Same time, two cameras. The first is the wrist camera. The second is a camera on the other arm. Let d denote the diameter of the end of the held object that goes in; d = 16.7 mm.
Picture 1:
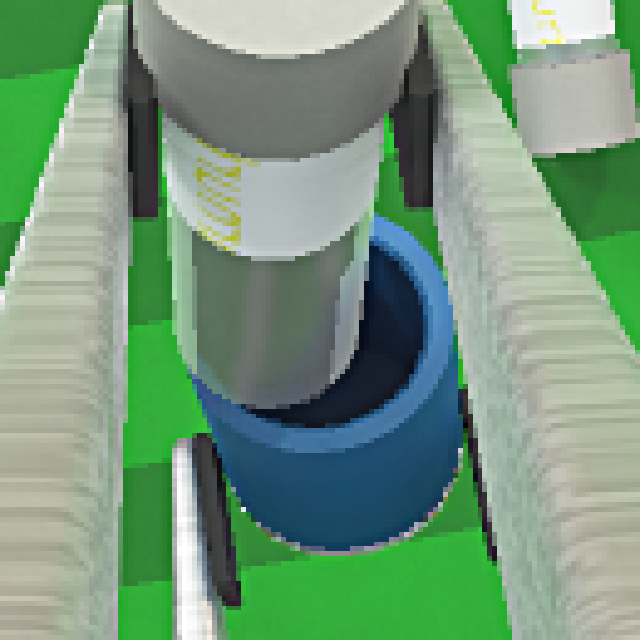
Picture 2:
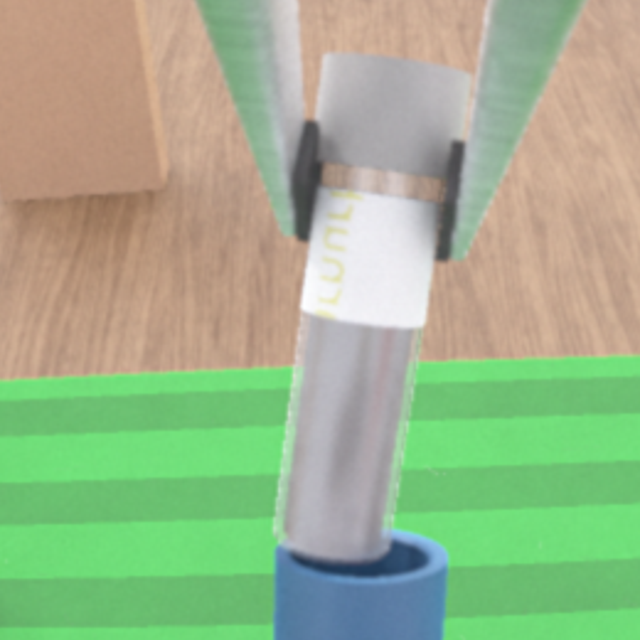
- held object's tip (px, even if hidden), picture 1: (267, 327)
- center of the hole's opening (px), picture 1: (317, 325)
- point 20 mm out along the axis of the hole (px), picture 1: (297, 235)
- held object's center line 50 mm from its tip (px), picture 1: (275, 58)
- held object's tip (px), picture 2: (330, 545)
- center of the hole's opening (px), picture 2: (361, 553)
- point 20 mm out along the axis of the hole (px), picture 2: (365, 416)
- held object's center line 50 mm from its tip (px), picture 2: (380, 193)
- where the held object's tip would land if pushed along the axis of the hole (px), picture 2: (330, 551)
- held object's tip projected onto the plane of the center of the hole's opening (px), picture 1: (268, 331)
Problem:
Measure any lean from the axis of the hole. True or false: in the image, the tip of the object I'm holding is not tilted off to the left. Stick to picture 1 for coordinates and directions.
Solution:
False
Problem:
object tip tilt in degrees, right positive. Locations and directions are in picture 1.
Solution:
-6
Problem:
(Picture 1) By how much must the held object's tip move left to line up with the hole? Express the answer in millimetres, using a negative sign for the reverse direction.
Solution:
-4.5
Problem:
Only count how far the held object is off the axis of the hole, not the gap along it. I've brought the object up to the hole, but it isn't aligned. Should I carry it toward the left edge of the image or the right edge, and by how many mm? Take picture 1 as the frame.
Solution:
The right edge, 4.5 mm
